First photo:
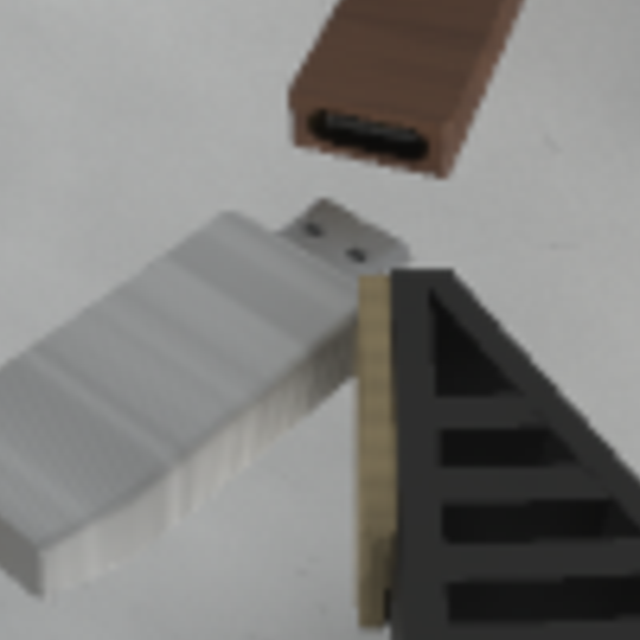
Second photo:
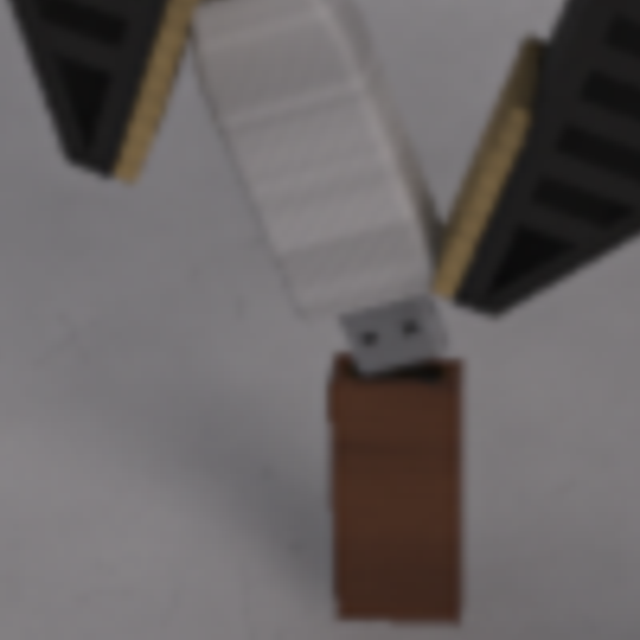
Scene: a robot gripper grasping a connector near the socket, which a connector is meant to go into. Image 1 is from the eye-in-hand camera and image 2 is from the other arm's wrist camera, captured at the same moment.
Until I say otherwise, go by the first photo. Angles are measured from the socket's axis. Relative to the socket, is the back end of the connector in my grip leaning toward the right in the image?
No

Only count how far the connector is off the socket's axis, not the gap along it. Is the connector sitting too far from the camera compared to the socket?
Yes

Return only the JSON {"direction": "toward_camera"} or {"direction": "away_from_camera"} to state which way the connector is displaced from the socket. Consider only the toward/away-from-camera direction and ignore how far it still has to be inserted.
{"direction": "away_from_camera"}

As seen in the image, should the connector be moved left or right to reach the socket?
Left

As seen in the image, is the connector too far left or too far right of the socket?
Too far right
